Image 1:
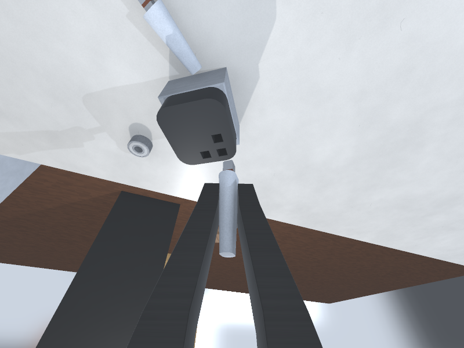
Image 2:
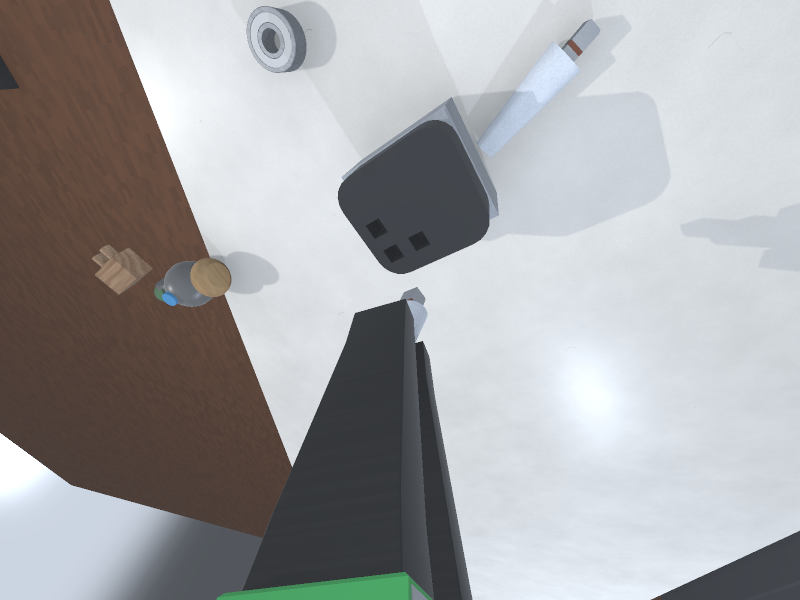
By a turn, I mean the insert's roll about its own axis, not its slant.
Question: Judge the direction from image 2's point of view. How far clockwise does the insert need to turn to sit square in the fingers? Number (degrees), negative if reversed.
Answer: +17

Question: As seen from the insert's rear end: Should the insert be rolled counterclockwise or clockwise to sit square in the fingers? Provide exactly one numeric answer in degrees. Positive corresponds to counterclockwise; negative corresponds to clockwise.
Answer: -17

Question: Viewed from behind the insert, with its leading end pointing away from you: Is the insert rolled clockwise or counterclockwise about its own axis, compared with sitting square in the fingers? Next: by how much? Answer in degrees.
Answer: Counterclockwise, 17°

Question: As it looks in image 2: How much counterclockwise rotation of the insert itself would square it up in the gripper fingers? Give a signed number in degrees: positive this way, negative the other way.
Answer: -17
